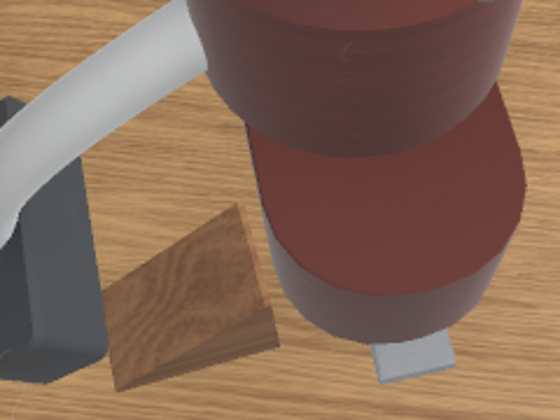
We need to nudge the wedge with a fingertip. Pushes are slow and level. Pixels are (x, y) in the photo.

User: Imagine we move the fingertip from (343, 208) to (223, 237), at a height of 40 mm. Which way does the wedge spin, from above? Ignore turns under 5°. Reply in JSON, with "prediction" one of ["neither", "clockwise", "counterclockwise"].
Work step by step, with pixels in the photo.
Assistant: In the photo, it goes mostly left.
The center of mass is at (206, 300). Projected to the push's height, it's at (196, 278).
The push's line passes above the center of mass.
Pushing left, above the center of mass, turns it counterclockwise.
Answer: {"prediction": "counterclockwise"}
